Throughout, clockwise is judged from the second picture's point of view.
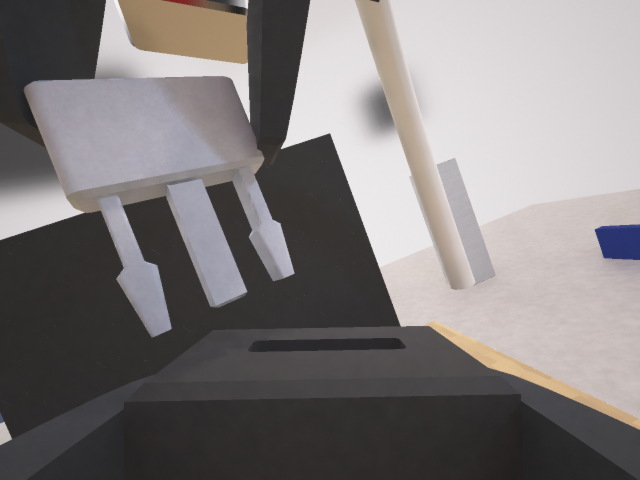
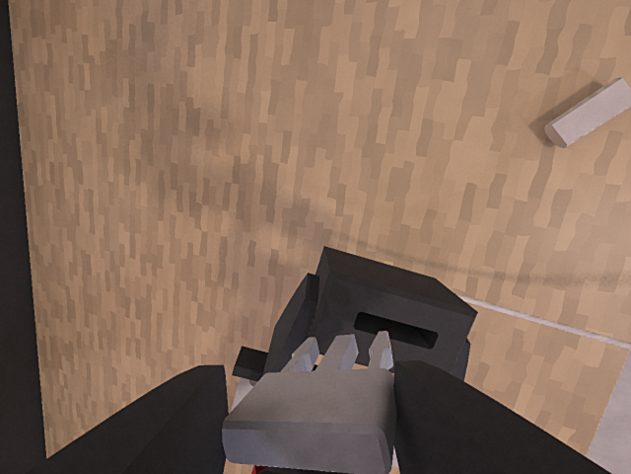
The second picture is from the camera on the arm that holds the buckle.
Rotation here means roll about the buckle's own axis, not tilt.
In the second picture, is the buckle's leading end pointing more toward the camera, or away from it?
Away

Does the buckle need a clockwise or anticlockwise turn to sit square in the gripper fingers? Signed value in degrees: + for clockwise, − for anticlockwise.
+13

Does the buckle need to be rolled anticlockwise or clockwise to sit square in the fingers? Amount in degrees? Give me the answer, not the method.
13° clockwise
